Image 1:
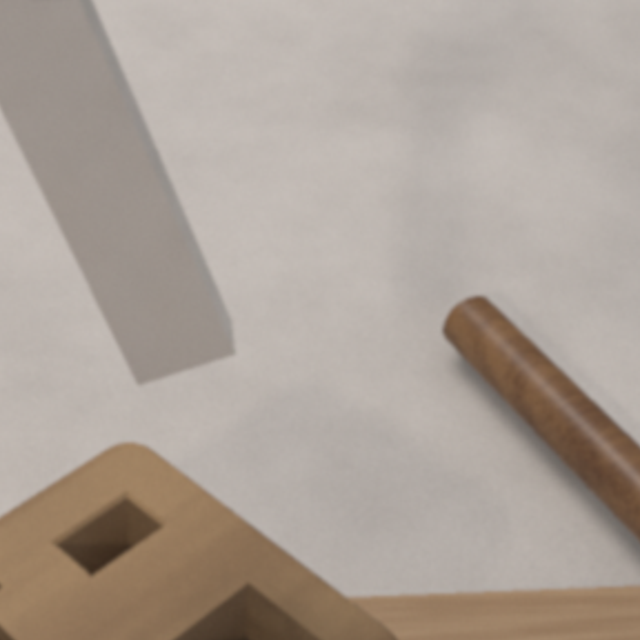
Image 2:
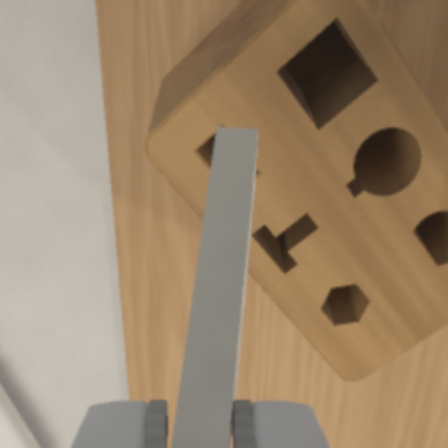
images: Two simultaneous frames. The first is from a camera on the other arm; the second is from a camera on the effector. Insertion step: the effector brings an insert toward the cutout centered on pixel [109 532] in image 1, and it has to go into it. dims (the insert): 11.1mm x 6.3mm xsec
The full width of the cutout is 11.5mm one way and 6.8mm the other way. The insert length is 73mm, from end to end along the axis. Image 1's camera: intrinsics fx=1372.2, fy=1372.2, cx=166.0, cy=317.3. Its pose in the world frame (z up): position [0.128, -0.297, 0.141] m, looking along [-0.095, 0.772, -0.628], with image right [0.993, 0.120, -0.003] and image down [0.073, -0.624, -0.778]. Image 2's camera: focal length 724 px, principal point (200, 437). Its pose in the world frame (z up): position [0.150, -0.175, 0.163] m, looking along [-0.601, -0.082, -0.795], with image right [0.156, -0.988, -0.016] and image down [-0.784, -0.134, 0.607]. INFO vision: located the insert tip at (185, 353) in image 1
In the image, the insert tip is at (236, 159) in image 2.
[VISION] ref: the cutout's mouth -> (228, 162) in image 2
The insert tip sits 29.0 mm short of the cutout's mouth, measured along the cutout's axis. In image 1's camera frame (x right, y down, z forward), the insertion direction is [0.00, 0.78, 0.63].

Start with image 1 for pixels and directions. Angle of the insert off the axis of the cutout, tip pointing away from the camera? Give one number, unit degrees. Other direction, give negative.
-5
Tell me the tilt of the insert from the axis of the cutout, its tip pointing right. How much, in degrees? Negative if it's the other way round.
+21
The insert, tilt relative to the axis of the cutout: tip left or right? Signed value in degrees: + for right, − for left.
+21
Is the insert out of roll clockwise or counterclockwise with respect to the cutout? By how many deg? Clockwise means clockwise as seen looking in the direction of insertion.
Clockwise, 41°
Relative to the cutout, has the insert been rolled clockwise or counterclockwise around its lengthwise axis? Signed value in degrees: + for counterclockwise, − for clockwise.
-41
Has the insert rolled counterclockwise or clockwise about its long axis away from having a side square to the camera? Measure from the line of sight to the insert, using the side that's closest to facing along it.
Clockwise
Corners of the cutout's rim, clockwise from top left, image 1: (55, 542), (126, 494), (163, 523), (91, 573)
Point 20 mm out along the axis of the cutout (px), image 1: (104, 412)
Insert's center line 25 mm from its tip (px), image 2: (223, 274)
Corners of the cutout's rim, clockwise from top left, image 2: (196, 150), (222, 126), (259, 173), (233, 195)
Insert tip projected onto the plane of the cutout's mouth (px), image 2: (232, 113)
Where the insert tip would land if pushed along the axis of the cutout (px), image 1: (184, 535)
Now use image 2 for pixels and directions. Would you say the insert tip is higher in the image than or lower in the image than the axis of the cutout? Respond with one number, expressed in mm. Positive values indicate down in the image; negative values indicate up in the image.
-9.0
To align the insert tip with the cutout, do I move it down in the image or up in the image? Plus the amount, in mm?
Down, 9.0 mm
